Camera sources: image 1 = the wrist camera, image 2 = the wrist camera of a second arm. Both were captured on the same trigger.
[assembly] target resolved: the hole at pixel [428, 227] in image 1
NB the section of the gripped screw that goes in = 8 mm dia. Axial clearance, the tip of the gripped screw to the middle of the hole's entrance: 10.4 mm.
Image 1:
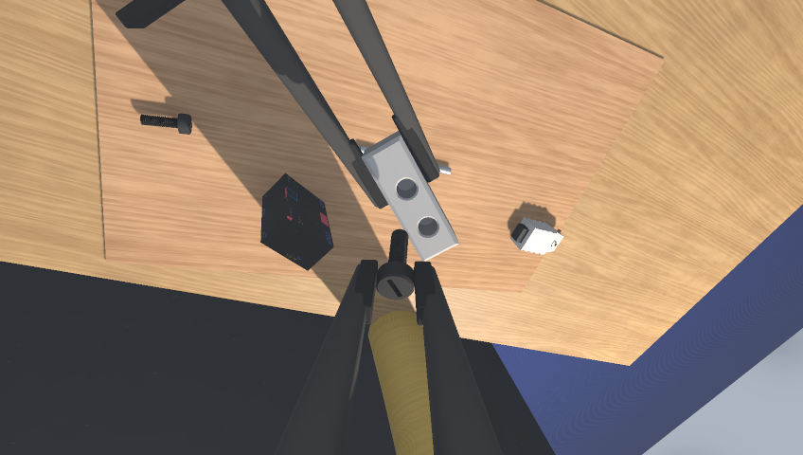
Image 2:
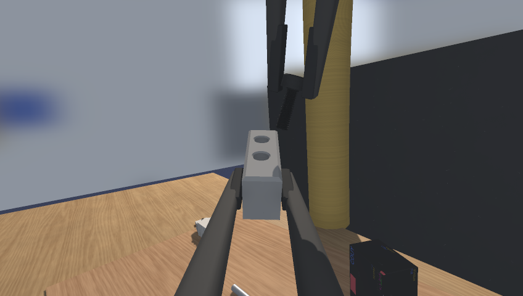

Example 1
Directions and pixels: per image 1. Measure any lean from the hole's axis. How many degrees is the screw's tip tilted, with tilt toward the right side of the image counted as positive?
8.1°
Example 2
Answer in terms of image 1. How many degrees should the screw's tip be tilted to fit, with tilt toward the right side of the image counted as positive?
-8.1°
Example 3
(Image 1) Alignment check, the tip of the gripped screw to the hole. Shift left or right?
right
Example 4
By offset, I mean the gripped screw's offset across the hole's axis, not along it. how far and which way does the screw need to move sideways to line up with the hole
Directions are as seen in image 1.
13.5 mm right
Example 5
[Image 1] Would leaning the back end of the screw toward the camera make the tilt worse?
No
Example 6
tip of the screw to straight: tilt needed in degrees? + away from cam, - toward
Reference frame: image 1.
+19.0°
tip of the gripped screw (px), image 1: (400, 235)
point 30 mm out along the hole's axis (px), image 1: (434, 251)
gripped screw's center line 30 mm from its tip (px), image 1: (395, 284)
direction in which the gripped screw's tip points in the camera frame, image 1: [0.06, -0.63, 0.78]
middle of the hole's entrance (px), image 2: (261, 139)
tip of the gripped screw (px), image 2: (281, 129)
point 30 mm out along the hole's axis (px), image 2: (262, 94)
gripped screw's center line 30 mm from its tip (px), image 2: (295, 80)
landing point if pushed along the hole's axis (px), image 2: (280, 144)
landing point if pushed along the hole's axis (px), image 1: (399, 227)
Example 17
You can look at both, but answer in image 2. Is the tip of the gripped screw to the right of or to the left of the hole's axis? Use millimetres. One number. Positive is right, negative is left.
12.3
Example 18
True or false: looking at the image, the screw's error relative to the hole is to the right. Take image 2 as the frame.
True
